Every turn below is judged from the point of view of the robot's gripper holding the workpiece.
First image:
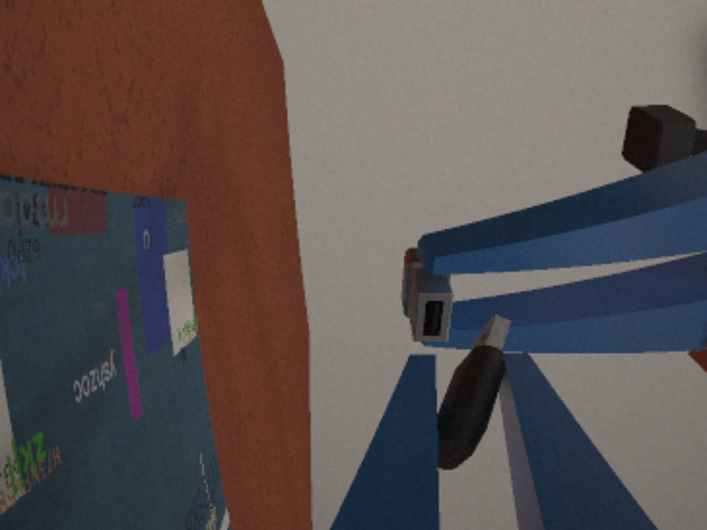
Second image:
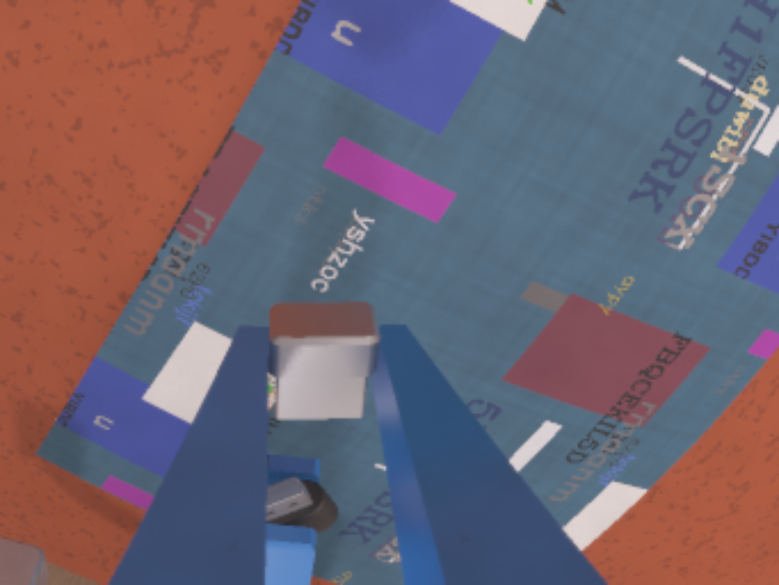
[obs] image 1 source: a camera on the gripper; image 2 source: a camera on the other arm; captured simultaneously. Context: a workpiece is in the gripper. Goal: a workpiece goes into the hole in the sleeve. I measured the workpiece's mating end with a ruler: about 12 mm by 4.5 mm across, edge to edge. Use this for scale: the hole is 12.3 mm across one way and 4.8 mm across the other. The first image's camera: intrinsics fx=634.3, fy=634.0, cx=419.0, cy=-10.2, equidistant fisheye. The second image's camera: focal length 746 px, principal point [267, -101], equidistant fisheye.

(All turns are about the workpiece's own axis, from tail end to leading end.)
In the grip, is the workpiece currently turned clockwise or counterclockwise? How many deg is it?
Clockwise, 21°
